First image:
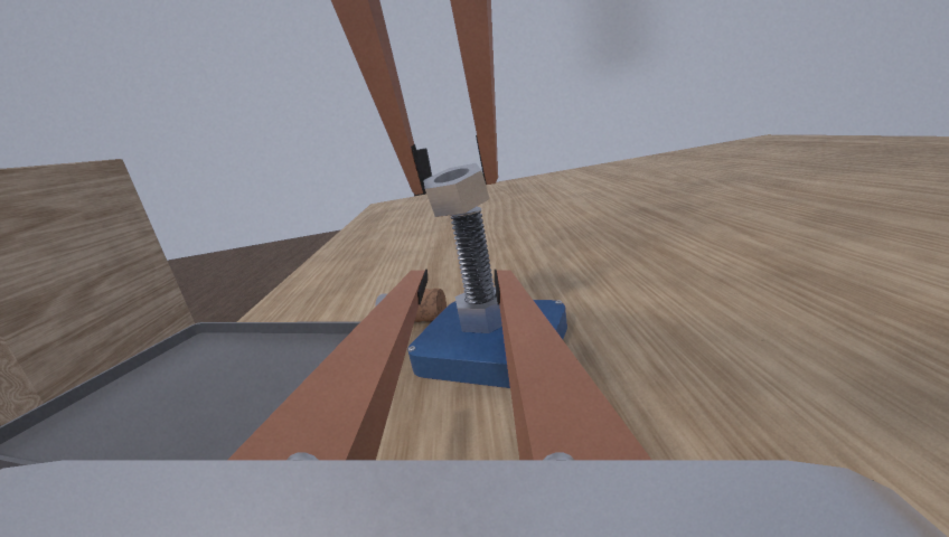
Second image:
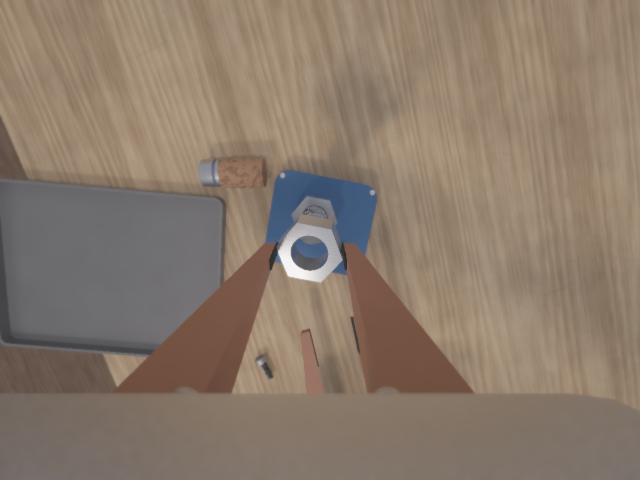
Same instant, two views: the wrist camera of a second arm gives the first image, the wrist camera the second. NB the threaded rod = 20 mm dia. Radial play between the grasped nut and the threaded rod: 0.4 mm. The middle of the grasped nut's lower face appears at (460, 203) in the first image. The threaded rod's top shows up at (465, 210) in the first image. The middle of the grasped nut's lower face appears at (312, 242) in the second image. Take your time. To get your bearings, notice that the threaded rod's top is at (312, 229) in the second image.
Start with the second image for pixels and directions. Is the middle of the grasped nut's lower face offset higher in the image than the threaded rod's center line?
no
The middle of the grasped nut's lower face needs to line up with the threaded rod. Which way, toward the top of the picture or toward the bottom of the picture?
up
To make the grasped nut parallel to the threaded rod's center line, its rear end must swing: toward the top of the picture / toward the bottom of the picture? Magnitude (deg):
up, 11°
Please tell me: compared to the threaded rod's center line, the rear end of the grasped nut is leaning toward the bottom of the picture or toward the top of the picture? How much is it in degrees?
down, 11°
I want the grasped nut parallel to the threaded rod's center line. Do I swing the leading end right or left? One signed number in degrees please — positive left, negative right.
5
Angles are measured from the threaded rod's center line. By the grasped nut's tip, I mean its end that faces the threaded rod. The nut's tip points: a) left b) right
b
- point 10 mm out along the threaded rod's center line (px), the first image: (462, 193)
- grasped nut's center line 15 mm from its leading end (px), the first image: (452, 178)
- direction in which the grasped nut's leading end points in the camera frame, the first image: [0.28, 0.84, 0.46]
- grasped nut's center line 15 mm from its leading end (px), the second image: (309, 252)
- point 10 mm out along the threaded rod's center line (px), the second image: (312, 231)
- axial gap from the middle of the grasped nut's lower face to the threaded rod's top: 5.7 mm
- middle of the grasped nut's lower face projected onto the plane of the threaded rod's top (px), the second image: (312, 240)
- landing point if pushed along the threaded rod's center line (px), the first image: (462, 213)
